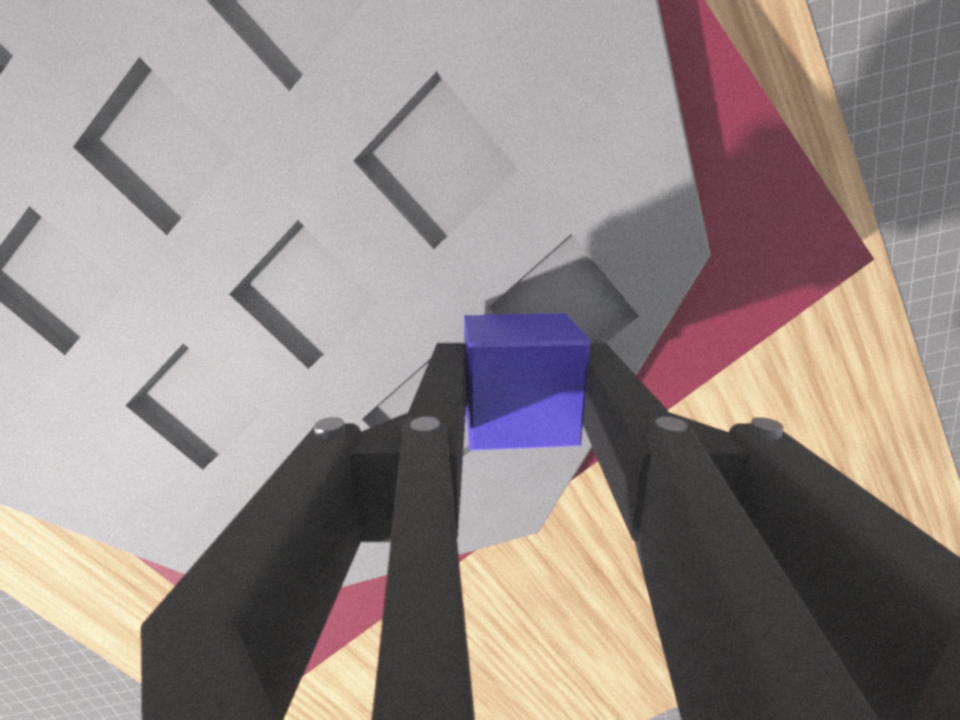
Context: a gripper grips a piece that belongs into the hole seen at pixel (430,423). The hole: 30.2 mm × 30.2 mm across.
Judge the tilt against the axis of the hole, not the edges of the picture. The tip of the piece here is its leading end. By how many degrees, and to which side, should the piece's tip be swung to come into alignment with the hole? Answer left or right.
6 degrees, right
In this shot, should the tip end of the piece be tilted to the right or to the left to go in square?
It should be tilted to the right.
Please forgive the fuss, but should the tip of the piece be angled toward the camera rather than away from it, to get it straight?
No
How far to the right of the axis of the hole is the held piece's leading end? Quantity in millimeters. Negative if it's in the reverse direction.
22
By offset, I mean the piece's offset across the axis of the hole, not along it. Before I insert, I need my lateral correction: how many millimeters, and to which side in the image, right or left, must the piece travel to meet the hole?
22 mm, left
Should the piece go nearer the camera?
No
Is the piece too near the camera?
Yes
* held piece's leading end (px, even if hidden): (513, 360)
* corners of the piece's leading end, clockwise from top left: (467, 317), (561, 315), (555, 400), (467, 403)
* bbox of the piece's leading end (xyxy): [467, 315, 561, 403]
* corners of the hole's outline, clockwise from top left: (361, 419), (431, 356), (500, 427), (429, 483)
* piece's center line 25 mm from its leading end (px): (528, 398)
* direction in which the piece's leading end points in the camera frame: [-0.08, -0.35, 0.93]
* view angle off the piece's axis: 22°
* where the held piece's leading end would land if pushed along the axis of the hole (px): (512, 357)
